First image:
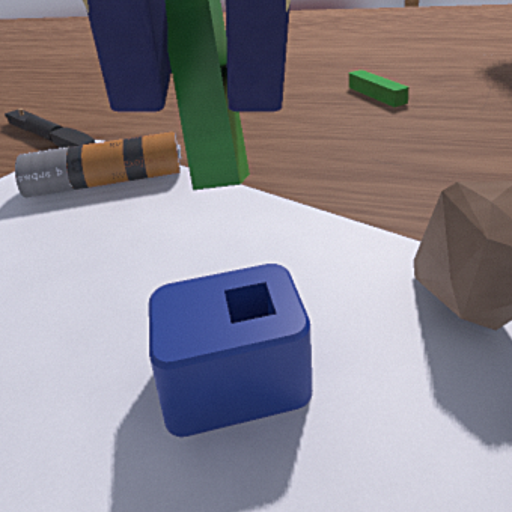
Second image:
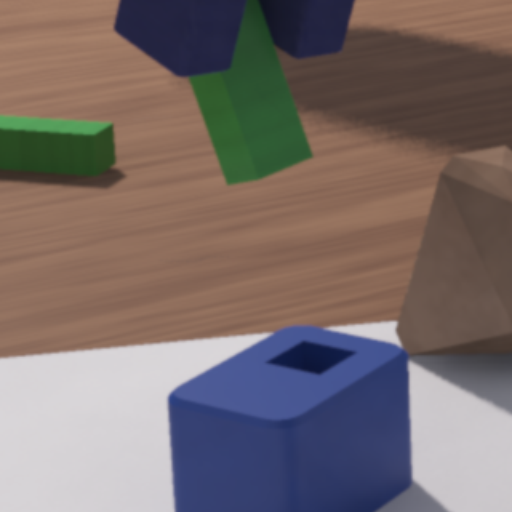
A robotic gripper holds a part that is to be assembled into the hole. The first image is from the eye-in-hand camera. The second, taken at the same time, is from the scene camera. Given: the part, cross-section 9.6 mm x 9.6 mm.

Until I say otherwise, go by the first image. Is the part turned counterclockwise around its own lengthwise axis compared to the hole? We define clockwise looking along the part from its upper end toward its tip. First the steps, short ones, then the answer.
Across its tip, its midline runs from (200, 184) to (245, 179)
Matched to the hole, that would run from (198, 186) to (245, 177)
So it's rolled about 21° clockwise
So: No
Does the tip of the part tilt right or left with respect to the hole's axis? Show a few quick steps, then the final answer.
Tip at (222, 182)
30 mm back along its center line: (197, 35)
If it were straight, that would be at (205, 36)
The difference has a component of 9.7 px left
At about 5.33 px/mm, that's 9.7 / 5.33 = 1.8 mm
Its upper end leans asin(1.8 / 30) = 3° that way, so its tip points right
So: Right
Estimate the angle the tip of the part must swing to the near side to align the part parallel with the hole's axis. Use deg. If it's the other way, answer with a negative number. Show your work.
If it were straight, the part would be seen about 59° from end-on
It's seen about 79° from end-on
Its upper end leans 79 - 59 = 20° to the far side, so its tip points to the near side
So: -20
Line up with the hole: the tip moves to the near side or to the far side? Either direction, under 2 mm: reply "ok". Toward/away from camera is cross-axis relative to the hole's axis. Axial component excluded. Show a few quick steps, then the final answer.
The first image: tip at (222, 182), hole at (249, 301)
The second image: tip at (270, 171), hole at (311, 357)
Let g be the gap along the axis, d the offset away from the first image's camera, and s the offset to the right in the first image
s ≈ -3.0 mm
In the first image it looks 23.0 mm out along the axis: 0.71 g + 0.7 d + 0.01 s = 23.0
In the second image it looks -4.7 mm across the axis (right is positive): -0.74 d + 0.68 s = -4.7
Solving: g = 28.9 mm, d = 3.6 mm
So: Near side
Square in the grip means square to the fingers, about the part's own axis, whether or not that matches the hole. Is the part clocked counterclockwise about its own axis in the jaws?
No
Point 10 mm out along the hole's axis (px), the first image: (245, 265)
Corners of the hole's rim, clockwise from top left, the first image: (223, 290), (265, 281), (276, 314), (231, 323)
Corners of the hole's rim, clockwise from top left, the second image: (264, 362), (303, 340), (358, 352), (319, 375)
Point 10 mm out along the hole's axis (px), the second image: (308, 293)
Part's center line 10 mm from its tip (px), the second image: (246, 106)
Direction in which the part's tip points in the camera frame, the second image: [0.33, 0.94, 0.08]
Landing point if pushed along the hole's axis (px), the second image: (279, 358)
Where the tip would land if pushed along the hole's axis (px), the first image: (235, 291)
